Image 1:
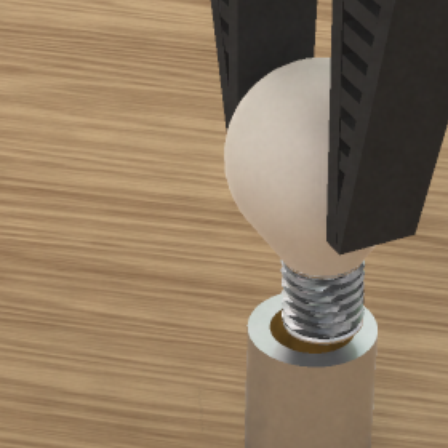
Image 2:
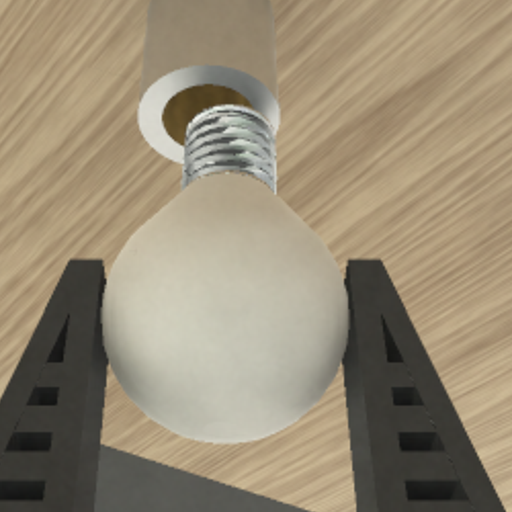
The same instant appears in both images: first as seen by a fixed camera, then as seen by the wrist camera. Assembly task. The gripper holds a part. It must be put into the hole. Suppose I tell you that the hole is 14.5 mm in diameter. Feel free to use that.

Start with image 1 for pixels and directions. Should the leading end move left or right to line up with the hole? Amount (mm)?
Left, 1.7 mm

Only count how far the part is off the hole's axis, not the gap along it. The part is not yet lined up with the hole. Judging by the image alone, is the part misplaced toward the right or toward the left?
Toward the right

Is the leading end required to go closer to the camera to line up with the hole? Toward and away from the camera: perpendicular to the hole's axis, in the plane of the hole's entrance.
No

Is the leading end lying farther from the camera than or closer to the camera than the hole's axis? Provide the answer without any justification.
Closer

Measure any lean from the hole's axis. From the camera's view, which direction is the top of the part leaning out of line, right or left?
Left
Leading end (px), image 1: (323, 322)
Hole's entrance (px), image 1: (312, 327)
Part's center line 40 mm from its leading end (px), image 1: (322, 115)
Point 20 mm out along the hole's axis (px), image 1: (316, 228)
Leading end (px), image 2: (230, 134)
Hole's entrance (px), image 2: (208, 119)
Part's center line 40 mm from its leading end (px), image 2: (223, 369)
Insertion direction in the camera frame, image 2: [0.00, -0.74, 0.67]
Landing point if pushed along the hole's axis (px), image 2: (230, 119)
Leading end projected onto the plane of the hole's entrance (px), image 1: (322, 338)

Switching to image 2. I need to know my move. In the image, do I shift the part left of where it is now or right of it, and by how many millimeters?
Left of it, 3.3 mm
